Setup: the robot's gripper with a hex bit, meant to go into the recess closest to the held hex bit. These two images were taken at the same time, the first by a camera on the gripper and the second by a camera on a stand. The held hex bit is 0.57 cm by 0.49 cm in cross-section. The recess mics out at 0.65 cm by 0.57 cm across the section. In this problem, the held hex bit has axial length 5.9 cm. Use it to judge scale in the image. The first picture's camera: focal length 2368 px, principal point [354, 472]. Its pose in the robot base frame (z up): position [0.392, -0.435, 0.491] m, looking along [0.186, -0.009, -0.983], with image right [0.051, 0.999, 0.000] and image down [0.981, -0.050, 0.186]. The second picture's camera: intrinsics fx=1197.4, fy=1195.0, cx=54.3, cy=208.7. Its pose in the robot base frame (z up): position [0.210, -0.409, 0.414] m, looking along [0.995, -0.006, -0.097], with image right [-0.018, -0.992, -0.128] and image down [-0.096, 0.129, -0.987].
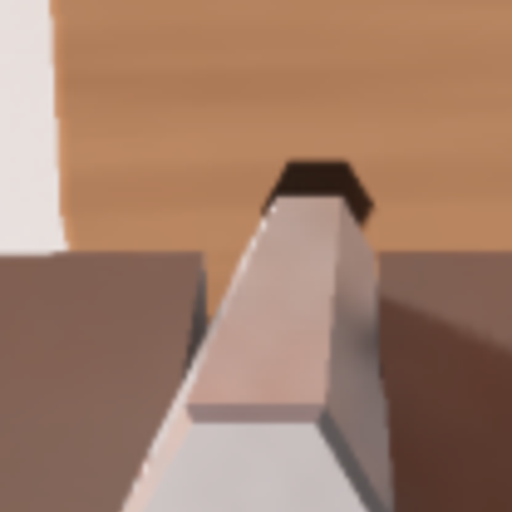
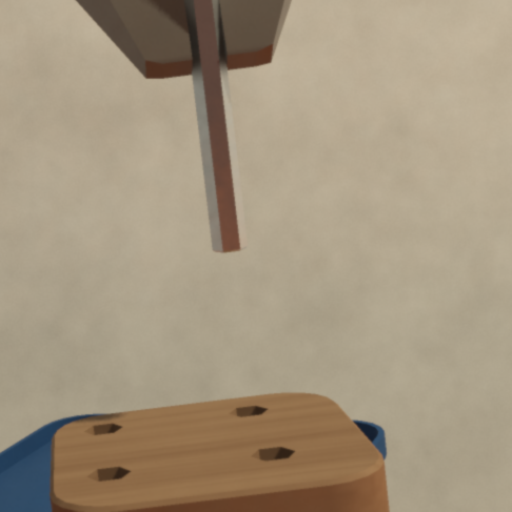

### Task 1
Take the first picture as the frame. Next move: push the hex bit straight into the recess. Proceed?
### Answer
Yes. It's lined up and straight, so push it straight in.
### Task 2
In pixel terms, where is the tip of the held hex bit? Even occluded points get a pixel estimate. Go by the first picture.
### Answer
[309, 251]
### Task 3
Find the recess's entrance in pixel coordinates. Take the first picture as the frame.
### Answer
[318, 210]
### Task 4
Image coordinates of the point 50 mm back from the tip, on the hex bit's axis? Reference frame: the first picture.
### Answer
[270, 447]
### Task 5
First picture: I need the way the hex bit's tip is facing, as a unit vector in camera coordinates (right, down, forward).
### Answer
[0.00, -0.19, 0.98]
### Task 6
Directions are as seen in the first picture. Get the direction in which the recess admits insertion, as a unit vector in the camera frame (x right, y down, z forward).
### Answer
[0.00, -0.19, 0.98]
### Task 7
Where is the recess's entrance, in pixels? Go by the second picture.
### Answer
[248, 411]
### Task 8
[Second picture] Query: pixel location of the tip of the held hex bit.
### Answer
[230, 250]
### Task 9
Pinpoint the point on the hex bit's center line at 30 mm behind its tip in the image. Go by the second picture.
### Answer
[208, 64]
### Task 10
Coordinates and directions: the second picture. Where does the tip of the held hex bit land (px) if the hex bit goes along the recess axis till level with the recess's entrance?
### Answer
[248, 411]
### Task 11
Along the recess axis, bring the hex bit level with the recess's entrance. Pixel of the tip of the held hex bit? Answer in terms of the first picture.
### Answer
[318, 205]
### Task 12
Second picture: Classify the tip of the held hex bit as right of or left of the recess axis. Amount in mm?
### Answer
0.0 mm
